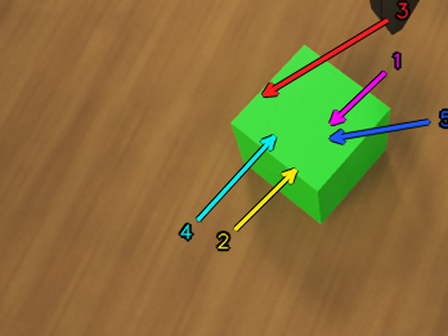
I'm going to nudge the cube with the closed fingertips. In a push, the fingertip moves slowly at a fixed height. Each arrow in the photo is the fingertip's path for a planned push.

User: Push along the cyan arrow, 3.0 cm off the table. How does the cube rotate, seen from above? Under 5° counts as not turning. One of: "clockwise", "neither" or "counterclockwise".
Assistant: clockwise
